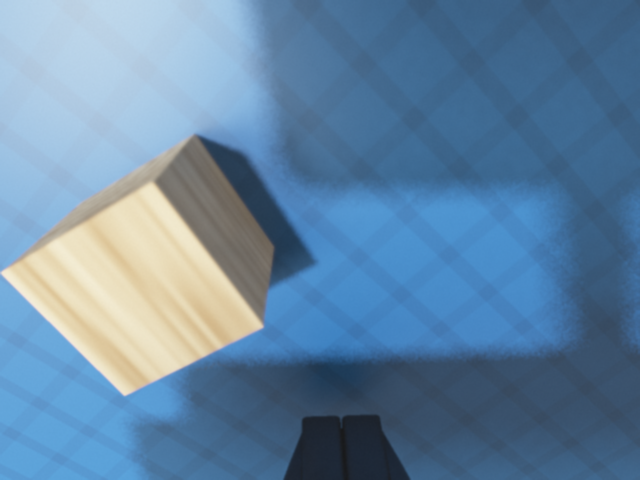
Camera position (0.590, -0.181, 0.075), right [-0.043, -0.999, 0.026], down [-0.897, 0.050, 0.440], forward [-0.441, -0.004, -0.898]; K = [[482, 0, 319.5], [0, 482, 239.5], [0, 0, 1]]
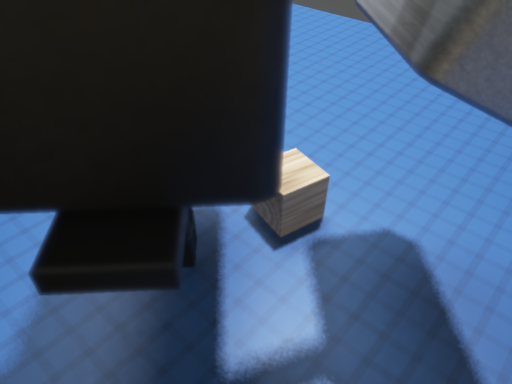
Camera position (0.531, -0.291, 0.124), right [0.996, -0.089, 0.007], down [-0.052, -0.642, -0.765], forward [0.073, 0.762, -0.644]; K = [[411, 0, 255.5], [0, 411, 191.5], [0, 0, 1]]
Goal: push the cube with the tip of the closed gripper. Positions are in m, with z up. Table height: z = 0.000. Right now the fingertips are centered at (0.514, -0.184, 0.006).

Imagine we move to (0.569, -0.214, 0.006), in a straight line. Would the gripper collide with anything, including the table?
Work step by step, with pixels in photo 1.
Path of the gripper's tip: (340, 428) to (534, 151)
Height above the table: 0.006 m to 0.006 m
Nothing is in the way.
Answer: No.
